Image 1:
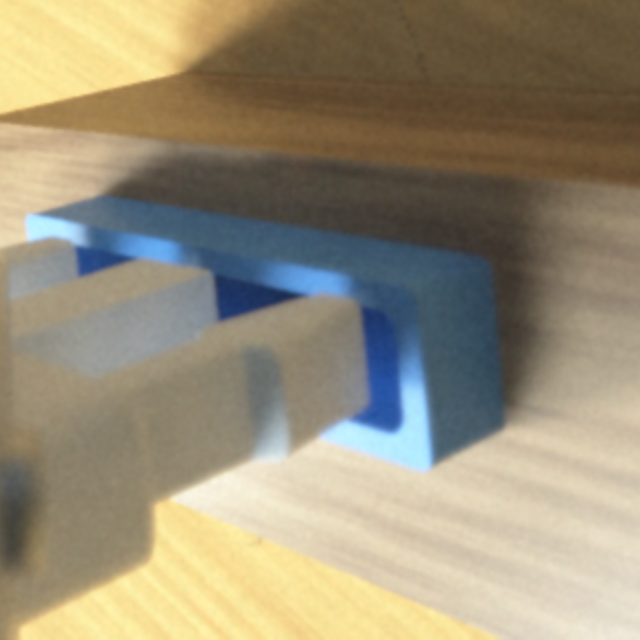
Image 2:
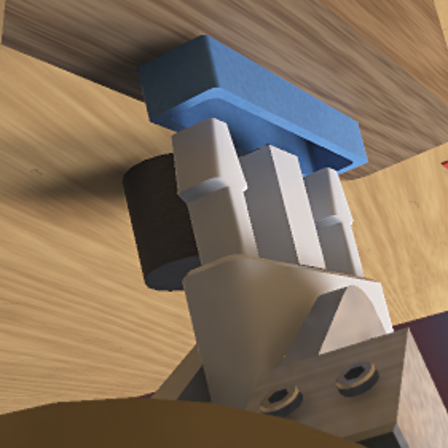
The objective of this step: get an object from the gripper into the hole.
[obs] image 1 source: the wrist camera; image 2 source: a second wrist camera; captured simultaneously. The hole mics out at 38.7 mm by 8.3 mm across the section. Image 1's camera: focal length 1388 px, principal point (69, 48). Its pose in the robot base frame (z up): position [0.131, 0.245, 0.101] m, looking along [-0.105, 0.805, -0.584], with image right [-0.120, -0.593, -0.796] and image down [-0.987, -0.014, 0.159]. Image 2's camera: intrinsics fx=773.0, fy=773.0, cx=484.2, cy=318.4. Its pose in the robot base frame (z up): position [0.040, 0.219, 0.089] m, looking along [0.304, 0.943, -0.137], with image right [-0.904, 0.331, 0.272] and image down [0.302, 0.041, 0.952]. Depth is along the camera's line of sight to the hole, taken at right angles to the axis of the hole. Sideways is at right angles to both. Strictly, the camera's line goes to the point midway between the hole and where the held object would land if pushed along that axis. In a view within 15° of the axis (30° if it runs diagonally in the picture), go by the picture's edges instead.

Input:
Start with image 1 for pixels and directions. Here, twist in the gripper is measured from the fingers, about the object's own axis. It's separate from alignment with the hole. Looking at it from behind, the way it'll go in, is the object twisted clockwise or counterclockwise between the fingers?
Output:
counterclockwise
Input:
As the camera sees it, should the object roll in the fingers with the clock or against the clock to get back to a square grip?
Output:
with the clock
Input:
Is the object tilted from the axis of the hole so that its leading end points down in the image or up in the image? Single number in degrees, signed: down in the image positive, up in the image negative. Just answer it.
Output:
0
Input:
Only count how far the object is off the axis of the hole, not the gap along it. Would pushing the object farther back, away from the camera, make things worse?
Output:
No
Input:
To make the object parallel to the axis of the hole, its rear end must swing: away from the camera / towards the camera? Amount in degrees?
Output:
0 degrees
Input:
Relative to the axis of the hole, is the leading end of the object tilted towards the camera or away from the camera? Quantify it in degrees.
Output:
0 degrees
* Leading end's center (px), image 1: (187, 311)
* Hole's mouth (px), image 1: (196, 323)
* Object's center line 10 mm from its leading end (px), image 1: (78, 350)
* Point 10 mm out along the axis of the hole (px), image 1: (90, 362)
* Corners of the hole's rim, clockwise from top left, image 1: (39, 236), (393, 312), (406, 439), (51, 331)
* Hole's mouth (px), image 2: (274, 144)
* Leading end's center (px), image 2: (263, 156)
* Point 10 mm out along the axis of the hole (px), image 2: (289, 202)
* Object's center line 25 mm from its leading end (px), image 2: (301, 307)
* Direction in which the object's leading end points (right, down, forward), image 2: [-0.27, -0.95, 0.14]
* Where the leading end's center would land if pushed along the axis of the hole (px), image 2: (261, 145)
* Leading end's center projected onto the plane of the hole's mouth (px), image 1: (205, 304)
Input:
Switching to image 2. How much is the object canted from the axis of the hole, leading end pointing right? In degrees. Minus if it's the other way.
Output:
0
